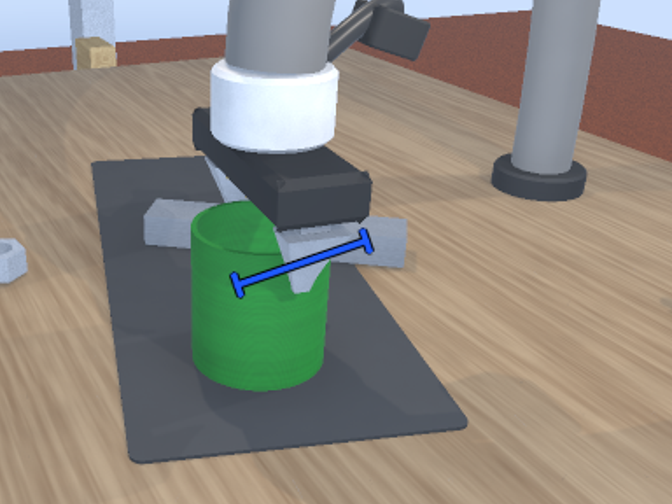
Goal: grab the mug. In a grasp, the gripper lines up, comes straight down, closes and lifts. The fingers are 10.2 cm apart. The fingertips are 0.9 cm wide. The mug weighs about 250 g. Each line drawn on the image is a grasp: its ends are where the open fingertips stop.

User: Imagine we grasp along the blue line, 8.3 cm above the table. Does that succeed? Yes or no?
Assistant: No
